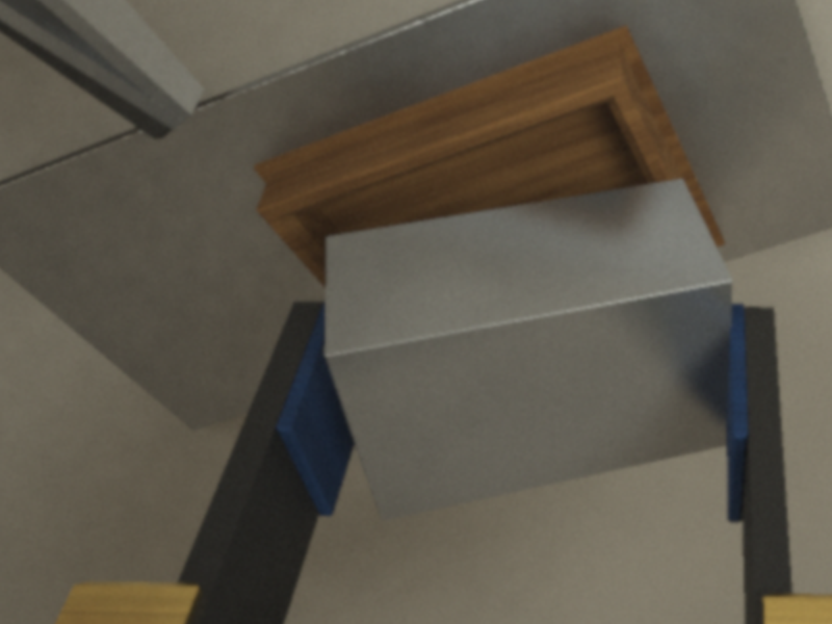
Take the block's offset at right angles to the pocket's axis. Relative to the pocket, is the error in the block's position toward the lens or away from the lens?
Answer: Toward the lens
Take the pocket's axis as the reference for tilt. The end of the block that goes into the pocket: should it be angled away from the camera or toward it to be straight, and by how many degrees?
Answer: Toward the camera, 6°
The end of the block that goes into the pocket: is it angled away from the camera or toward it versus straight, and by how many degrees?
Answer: Away from the camera, 6°
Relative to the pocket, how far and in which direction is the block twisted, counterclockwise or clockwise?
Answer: It's twisted 20° clockwise.
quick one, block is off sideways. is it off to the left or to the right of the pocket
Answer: to the right
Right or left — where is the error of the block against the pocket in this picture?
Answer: Right
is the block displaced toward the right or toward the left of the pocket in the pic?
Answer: toward the right
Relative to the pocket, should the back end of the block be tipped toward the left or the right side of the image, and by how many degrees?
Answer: Toward the left side, 10 degrees
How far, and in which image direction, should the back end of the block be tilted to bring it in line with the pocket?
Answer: 10° to the left
